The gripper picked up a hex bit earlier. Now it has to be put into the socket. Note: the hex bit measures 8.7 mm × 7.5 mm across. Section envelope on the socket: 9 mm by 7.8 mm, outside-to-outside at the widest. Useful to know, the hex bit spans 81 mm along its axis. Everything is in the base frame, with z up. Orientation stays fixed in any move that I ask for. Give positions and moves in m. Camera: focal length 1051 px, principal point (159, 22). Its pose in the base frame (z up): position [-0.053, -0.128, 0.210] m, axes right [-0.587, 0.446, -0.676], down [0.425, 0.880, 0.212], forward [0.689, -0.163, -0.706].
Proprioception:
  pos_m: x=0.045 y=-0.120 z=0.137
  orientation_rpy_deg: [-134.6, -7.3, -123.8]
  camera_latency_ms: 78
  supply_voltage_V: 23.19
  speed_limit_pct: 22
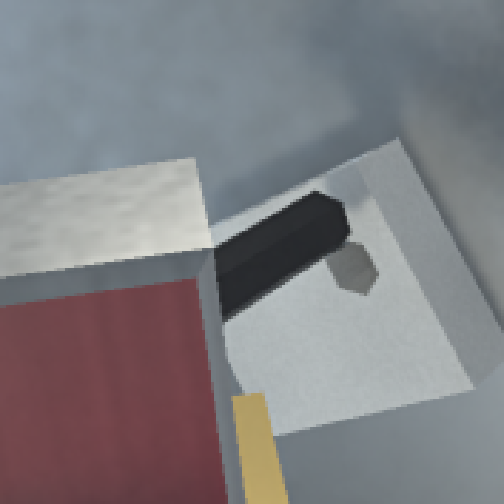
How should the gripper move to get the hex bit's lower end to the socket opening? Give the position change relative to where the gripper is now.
x=0.005 y=0.008 z=-0.006
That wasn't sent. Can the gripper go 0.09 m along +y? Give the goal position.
x=0.045 y=-0.030 z=0.137
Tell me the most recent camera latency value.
78 ms
